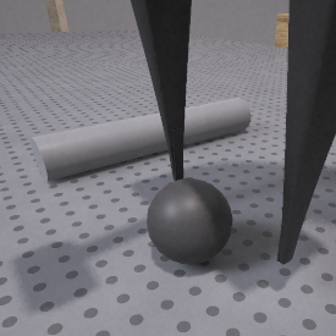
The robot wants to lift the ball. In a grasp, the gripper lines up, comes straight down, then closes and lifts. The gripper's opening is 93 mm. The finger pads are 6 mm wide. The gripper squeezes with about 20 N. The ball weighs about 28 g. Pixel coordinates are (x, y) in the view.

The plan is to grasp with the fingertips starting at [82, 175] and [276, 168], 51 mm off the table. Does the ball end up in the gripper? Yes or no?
No
